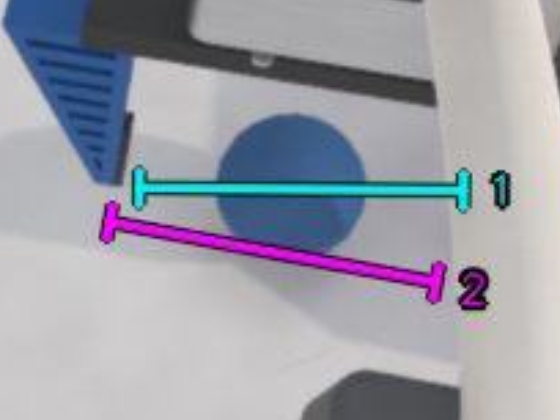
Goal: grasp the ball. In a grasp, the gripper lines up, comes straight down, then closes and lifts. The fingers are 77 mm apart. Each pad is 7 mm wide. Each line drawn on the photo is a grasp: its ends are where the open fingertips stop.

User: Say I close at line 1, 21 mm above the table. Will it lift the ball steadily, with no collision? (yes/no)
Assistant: yes
